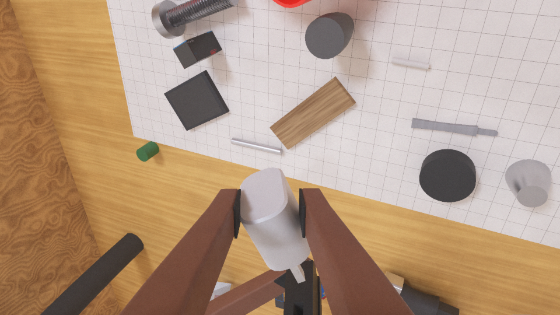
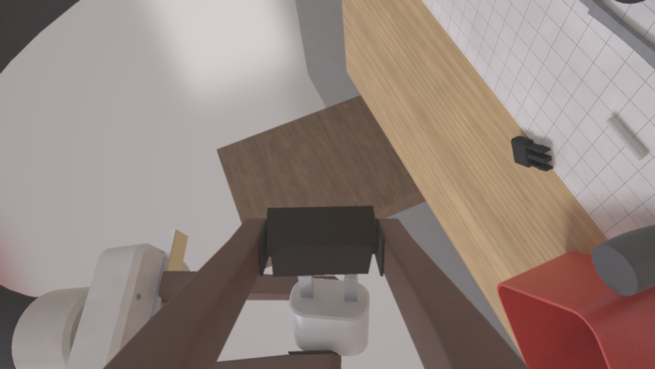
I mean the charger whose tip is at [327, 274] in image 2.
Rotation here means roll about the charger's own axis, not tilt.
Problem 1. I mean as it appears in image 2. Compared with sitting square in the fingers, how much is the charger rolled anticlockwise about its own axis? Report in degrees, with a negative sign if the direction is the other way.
-4
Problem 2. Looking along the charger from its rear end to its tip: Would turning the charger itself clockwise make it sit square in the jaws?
Yes
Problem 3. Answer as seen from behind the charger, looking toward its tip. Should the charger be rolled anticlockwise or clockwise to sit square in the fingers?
Clockwise
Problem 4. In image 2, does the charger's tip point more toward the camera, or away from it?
Toward
